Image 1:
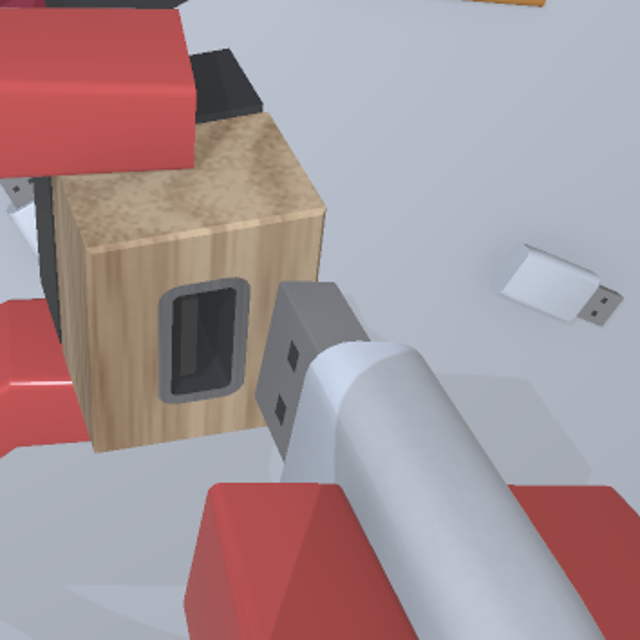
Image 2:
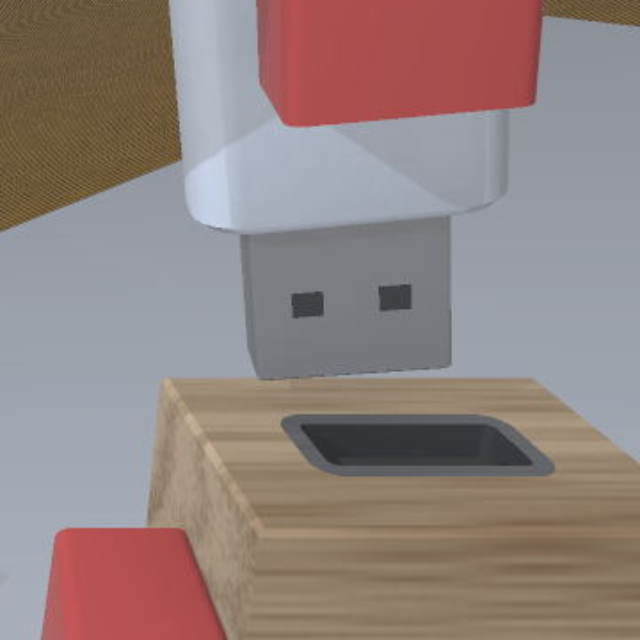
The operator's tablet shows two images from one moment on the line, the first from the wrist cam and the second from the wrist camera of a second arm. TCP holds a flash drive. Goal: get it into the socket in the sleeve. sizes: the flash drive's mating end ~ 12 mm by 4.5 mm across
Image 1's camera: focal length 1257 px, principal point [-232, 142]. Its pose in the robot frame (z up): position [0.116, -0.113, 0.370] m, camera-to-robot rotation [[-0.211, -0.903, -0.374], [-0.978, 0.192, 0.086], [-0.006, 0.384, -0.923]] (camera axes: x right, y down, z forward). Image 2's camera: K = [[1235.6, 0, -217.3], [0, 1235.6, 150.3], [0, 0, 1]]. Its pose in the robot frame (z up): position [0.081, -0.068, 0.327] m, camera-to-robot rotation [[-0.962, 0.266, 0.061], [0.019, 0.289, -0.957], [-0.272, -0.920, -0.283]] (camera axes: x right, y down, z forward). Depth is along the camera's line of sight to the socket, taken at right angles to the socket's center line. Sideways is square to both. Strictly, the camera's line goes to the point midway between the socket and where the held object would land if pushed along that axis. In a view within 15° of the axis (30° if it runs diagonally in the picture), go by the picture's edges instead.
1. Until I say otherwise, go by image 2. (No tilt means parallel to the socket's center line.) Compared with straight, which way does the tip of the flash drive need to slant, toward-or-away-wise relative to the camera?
Toward the camera
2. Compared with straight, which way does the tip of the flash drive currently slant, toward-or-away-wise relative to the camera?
Away from the camera
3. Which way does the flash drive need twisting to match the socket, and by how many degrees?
Counterclockwise, 10°
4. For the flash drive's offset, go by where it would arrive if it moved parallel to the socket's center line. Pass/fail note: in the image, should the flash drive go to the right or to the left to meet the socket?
To the right
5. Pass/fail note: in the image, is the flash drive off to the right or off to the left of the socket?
Off to the left
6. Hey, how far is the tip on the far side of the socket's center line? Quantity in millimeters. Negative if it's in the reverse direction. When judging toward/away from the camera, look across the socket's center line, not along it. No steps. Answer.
4.8
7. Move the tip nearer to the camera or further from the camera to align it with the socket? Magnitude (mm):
4.8 mm nearer
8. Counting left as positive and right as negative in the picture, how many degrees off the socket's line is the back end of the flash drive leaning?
8°
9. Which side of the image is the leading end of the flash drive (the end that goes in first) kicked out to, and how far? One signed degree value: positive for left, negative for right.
-8°
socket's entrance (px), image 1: [202, 343]
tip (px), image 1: [293, 340]
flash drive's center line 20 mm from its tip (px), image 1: [385, 517]
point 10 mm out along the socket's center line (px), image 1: [243, 436]
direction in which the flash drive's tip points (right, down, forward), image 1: [0.05, -0.47, 0.88]
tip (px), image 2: [345, 358]
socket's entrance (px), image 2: [413, 444]
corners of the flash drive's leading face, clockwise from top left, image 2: [246, 347], [431, 334], [452, 369], [258, 383]
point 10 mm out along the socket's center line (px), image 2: [437, 298]
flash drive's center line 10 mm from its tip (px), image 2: [340, 226]
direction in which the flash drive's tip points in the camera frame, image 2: [0.19, 0.92, 0.35]
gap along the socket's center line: 2.8 mm
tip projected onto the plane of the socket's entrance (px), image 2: [340, 395]
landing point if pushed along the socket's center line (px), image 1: [280, 315]
